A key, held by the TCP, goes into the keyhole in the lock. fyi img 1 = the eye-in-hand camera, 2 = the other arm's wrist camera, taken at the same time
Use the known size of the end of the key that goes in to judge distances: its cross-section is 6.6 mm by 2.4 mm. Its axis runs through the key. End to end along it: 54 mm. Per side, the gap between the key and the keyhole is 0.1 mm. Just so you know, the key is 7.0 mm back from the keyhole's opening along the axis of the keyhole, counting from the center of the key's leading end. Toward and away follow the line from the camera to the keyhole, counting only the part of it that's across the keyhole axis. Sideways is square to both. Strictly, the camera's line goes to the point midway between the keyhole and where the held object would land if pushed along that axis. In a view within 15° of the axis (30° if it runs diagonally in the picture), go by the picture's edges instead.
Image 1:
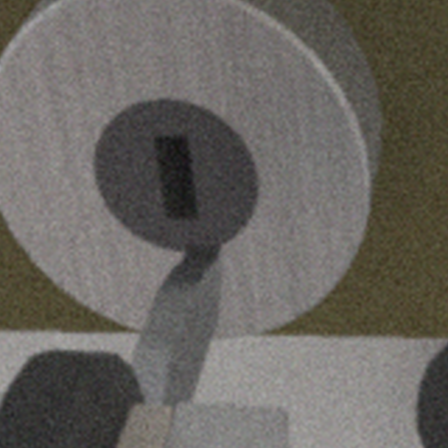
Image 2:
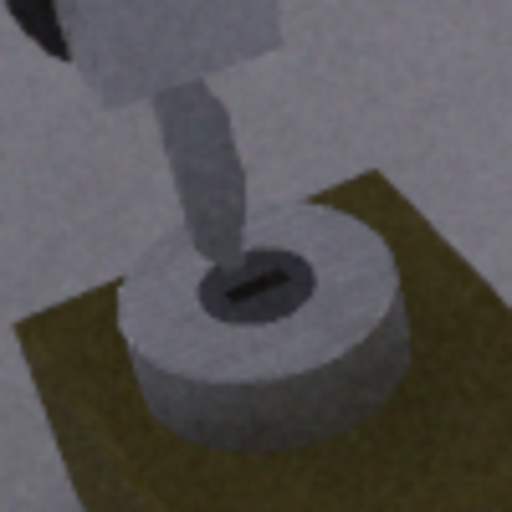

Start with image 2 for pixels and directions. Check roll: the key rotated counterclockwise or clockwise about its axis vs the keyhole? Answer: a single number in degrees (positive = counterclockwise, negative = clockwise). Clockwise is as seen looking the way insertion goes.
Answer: -3
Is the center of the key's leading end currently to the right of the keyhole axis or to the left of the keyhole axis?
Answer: left
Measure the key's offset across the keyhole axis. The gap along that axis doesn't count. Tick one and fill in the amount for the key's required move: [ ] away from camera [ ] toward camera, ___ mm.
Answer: Away from camera, 3.8 mm
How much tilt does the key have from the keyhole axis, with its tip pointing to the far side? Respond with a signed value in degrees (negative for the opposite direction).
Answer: 0
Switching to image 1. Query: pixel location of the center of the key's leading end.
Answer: (206, 256)
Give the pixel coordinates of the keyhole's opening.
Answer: (176, 178)
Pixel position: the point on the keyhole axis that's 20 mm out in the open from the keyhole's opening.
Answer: (119, 315)
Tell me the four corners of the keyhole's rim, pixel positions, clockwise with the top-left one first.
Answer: (153, 135), (187, 135), (199, 219), (166, 218)
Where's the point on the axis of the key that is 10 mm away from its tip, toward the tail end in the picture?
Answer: (180, 329)
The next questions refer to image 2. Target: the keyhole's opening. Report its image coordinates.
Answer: (257, 286)
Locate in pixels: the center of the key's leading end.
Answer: (233, 261)
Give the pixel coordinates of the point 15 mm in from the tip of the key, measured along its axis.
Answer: (200, 142)
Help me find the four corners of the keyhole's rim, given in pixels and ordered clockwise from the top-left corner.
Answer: (222, 292), (280, 267), (291, 280), (233, 305)
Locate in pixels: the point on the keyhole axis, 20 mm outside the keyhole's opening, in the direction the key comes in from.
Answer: (216, 133)
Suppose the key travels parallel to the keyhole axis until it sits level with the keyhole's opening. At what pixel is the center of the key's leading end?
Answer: (247, 312)
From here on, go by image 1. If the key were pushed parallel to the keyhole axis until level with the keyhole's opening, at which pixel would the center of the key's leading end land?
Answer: (222, 212)
